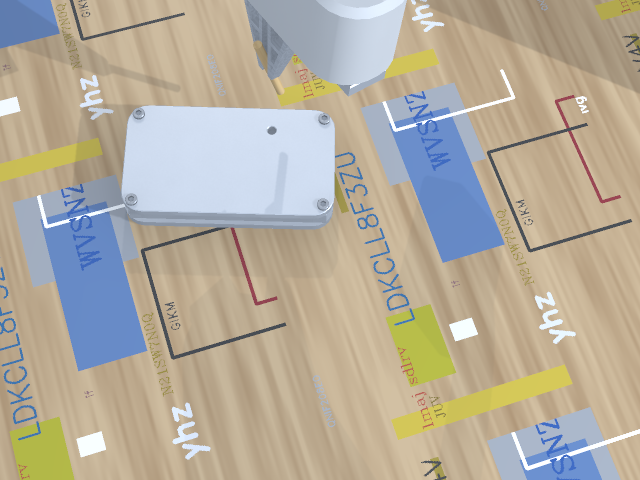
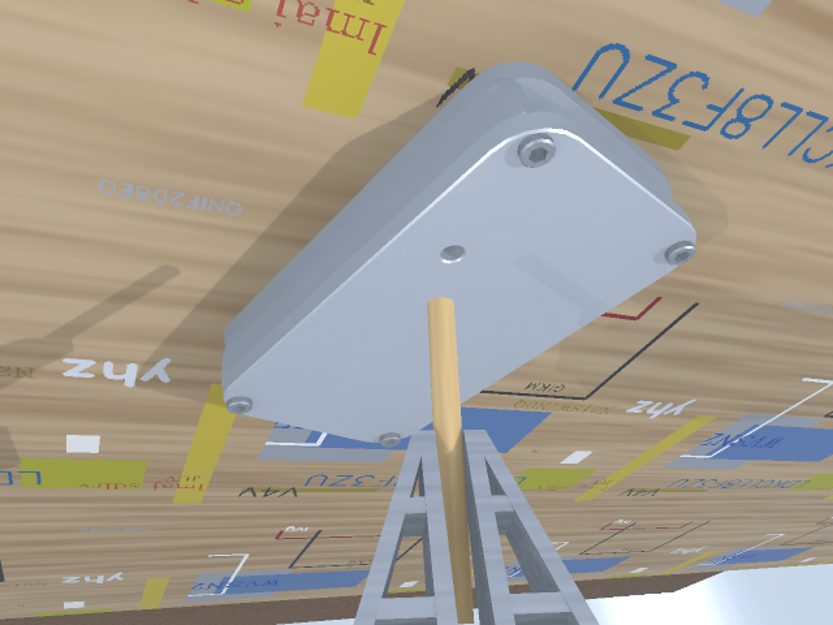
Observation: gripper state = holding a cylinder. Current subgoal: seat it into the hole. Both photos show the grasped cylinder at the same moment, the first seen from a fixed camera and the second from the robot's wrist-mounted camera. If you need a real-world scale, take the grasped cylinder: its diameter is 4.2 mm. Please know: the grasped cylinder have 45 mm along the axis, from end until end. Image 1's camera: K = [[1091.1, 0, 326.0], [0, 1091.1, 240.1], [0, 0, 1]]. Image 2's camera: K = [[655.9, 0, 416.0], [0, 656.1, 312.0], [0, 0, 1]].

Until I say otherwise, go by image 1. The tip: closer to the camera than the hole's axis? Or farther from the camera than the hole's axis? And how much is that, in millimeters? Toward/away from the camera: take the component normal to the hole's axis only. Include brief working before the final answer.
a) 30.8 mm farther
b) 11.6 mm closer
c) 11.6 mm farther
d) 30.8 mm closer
Image 1: tip at [280, 91], hole at [271, 130]
Image 2: tip at [440, 303], hole at [452, 254]
Let g be the gap along the axis, d the offset away from image 1's camera, and s the offset to the right in image 1
s ≈ 4.5 mm
In image 1 it looks 18.8 mm out along the axis: 0.46 g + 0.89 d - 0.01 s = 18.8
In image 2 it looks 7.0 mm out along the axis: 0.78 g - 0.49 d - 0.4 s = 7.0
Solving: g = 18.6 mm, d = 11.6 mm
So: c
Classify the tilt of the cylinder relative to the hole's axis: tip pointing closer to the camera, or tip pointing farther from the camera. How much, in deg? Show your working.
Tip at [280, 91]
30 mm back along its center line: [265, 61]
If it were straight, that would be at [280, 58]
The difference has a component of 1.9 px closer to the camera
At about 1.89 px/mm, that's 1.9 / 1.89 = 1.0 mm
Its tail end leans asin(1.0 / 30) = 2° that way, so its tip points farther from the camera
So: 2° farther
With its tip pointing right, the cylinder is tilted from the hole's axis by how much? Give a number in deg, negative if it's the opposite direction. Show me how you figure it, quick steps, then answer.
Tip at [280, 91]
30 mm back along its center line: [265, 61]
If it were straight, that would be at [280, 58]
The difference has a component of 14.7 px left
At about 2.18 px/mm, that's 14.7 / 2.18 = 6.7 mm
Its tail end leans asin(6.7 / 30) = 13° that way, so its tip points right
So: +13
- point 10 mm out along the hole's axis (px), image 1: [271, 120]
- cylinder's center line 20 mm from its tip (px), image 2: [447, 428]
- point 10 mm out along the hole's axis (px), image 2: [463, 296]
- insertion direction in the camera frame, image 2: [-0.16, -0.81, 0.57]
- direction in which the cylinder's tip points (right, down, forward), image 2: [-0.03, -0.91, 0.41]
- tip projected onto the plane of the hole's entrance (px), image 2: [421, 217]
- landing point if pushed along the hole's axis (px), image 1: [280, 109]
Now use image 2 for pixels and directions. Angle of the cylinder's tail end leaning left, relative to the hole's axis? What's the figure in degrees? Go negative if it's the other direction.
+9
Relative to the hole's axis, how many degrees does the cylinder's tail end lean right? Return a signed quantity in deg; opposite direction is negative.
-9
